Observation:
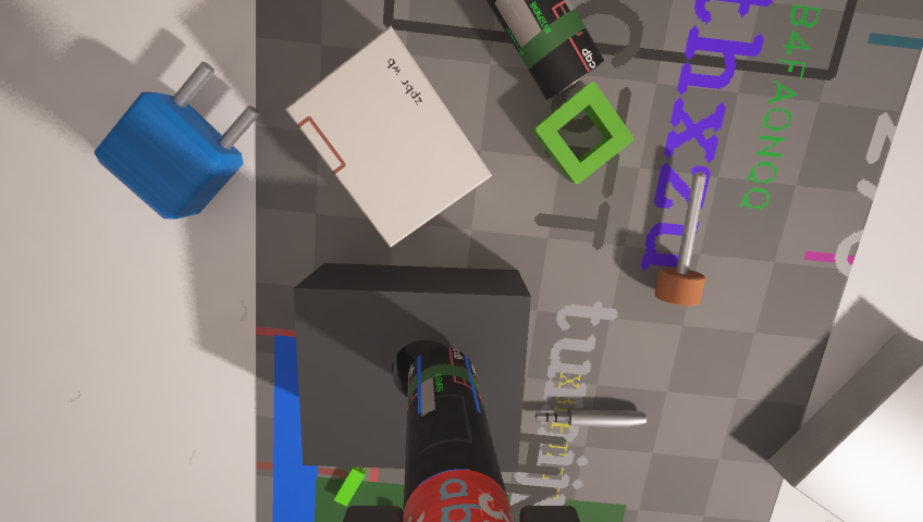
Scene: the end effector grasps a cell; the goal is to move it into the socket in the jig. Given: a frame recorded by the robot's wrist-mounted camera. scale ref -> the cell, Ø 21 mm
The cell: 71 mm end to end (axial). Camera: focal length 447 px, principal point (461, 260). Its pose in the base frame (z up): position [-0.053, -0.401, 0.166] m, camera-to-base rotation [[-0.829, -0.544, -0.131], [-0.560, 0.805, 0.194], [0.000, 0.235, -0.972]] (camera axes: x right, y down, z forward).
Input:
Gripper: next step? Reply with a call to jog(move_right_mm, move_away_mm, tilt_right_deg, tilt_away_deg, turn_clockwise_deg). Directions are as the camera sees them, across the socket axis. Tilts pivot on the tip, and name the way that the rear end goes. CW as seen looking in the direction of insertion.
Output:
jog(-5.3, 1.5, -6, 0, 0)
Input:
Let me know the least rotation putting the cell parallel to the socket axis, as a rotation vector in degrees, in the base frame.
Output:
[-3, 5, 0]
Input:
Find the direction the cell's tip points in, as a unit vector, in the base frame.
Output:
[0.09, 0.05, -1.00]
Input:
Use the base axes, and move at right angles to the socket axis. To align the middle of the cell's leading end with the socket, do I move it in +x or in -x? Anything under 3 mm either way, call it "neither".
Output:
+x
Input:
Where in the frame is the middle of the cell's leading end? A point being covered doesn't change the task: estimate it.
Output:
(441, 377)
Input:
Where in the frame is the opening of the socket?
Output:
(425, 371)
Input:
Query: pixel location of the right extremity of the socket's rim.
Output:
(459, 375)
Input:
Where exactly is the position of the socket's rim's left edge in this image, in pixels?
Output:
(391, 367)
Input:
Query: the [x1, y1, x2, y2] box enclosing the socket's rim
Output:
[391, 340, 459, 402]
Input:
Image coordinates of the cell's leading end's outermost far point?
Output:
(437, 406)
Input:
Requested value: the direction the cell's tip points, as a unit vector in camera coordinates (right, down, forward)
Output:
[-0.10, -0.24, 0.97]
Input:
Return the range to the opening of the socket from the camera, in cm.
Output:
15.1 cm
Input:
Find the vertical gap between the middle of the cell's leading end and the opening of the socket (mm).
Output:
5.2
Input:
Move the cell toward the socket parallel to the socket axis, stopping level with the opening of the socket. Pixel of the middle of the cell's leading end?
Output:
(442, 369)
